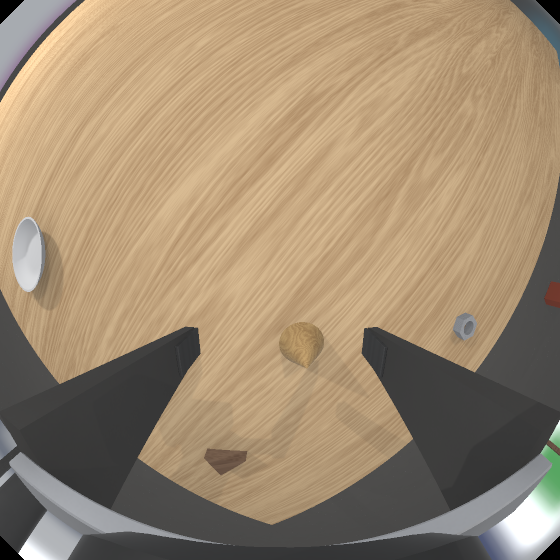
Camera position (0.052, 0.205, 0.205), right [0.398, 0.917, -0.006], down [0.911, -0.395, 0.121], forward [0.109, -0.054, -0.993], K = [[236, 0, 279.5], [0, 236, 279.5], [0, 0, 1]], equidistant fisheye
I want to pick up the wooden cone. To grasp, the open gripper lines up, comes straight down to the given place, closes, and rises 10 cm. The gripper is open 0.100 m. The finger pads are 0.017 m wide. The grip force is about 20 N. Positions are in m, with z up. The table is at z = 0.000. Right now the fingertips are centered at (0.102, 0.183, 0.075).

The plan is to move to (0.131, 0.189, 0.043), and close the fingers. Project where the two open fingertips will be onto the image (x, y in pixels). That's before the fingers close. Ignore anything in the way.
(237, 356) and (366, 354)

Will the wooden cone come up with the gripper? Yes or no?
Yes

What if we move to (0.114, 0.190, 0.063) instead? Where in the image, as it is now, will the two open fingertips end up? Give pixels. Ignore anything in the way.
(222, 347) and (370, 345)

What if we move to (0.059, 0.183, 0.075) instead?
(169, 277) and (339, 277)
